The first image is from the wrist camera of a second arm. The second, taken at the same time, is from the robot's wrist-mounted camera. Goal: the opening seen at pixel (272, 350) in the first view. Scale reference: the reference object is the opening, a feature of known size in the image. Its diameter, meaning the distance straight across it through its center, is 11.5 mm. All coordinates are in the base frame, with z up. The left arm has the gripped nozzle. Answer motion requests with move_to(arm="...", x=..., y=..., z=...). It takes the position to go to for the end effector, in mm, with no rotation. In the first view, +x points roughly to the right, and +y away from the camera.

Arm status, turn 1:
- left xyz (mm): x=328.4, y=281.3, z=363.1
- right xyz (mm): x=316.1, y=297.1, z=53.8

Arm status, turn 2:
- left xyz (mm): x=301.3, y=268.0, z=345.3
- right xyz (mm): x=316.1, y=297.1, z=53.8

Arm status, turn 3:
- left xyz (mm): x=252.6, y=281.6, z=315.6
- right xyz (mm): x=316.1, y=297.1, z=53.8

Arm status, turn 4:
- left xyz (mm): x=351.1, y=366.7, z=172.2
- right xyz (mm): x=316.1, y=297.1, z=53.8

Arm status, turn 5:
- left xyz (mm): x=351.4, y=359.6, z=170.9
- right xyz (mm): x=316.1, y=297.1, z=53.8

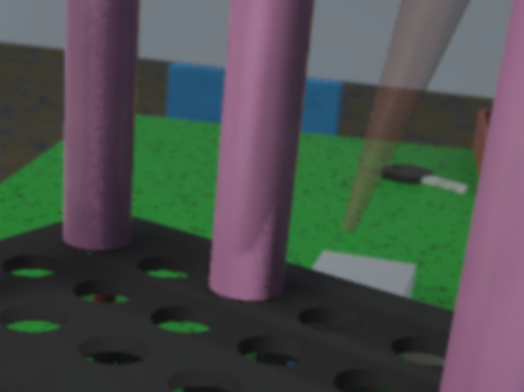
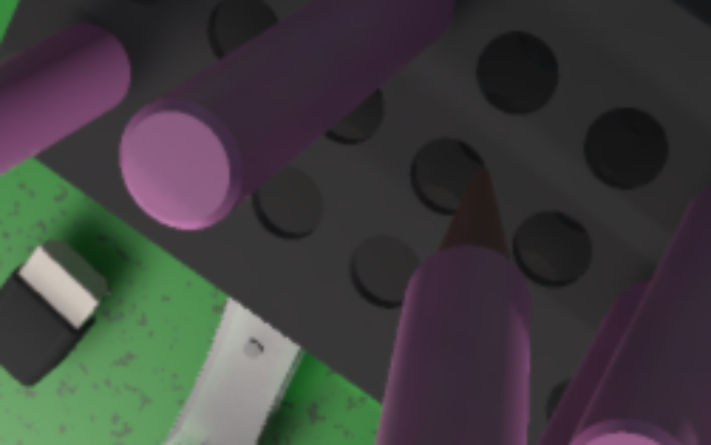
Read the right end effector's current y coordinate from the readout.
297.1 mm

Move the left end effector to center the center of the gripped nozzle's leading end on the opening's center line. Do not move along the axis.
move_to(arm="left", x=341.3, y=353.5, z=170.9)

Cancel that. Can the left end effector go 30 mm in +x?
move_to(arm="left", x=381.4, y=359.6, z=170.9)

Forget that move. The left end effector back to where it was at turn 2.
move_to(arm="left", x=301.3, y=268.0, z=345.3)
